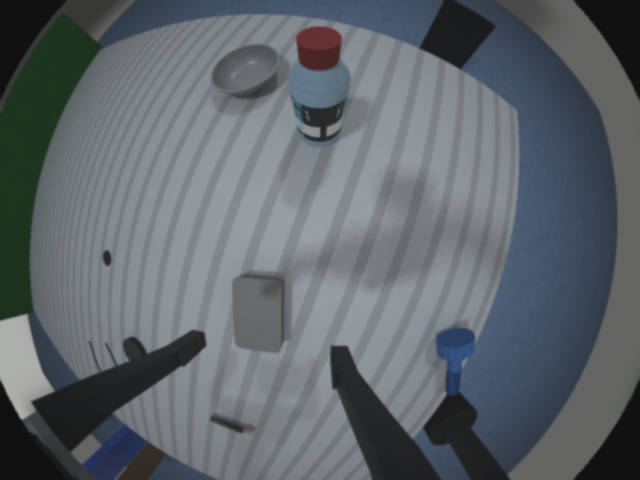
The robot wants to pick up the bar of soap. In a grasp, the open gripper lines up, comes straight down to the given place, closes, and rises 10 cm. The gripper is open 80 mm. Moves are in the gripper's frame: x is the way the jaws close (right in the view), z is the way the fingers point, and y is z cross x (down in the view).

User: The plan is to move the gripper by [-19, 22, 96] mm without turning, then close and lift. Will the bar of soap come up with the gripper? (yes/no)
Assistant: yes

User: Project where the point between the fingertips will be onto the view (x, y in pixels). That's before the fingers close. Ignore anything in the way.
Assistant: [269, 322]

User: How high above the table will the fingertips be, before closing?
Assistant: 7 mm
